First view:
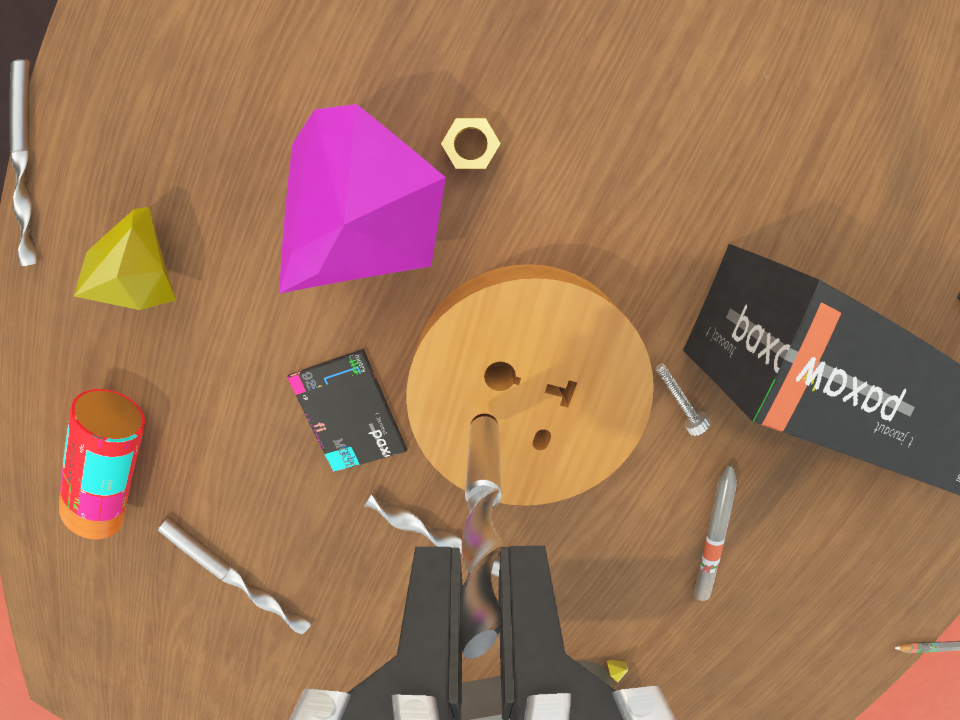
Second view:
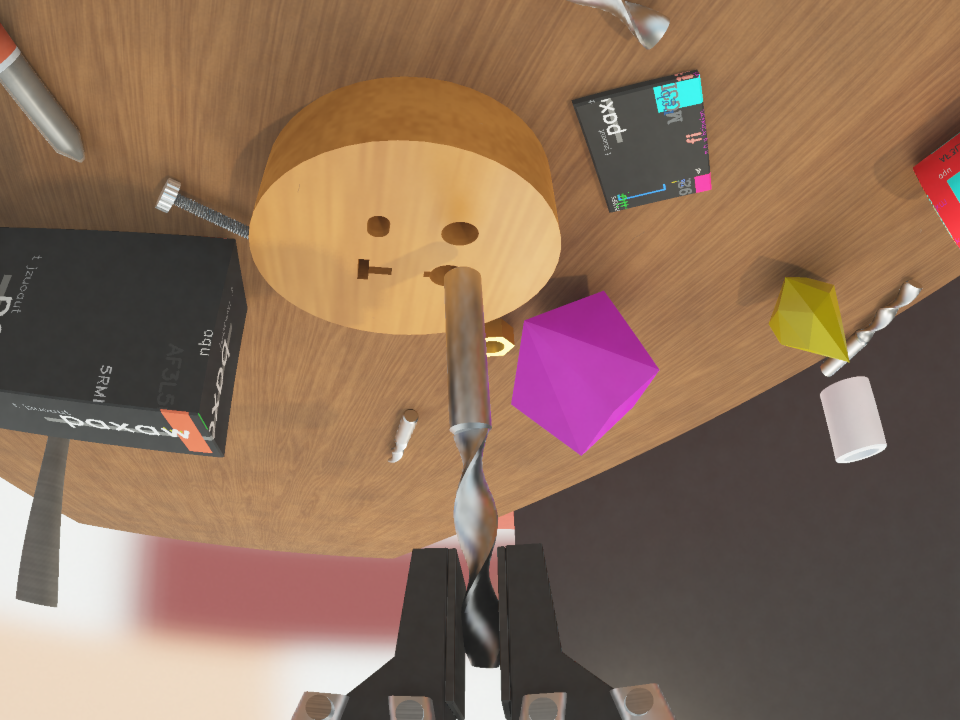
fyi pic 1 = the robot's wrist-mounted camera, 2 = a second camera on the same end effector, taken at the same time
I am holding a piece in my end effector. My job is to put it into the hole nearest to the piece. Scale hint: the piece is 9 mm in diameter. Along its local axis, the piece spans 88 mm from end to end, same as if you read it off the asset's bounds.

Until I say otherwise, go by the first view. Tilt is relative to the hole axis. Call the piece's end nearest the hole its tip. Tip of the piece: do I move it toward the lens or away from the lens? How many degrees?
Toward the lens, 2°
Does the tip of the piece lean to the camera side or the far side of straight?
It leans to the far side, by 2°.
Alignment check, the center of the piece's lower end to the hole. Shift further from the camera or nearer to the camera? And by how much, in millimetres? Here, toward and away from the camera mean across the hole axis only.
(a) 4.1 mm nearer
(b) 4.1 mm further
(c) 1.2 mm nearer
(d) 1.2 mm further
b
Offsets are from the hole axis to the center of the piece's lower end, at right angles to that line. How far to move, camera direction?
4.1 mm away from the camera.
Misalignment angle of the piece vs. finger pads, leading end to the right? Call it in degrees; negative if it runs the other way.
1
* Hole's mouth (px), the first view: (484, 426)
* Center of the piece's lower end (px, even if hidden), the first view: (484, 428)
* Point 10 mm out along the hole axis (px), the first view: (484, 440)
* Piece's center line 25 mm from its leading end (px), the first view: (483, 468)
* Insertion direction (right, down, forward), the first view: [0.00, -0.35, 0.94]
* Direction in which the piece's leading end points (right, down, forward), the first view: [0.02, -0.32, 0.95]
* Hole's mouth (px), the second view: (460, 234)
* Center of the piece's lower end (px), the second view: (462, 274)
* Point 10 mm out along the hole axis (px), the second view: (460, 266)
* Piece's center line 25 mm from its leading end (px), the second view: (467, 370)
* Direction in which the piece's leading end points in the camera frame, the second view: [-0.06, -0.91, 0.41]
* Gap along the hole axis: 9.4 mm
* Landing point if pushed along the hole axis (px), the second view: (461, 244)
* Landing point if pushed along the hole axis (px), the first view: (484, 414)
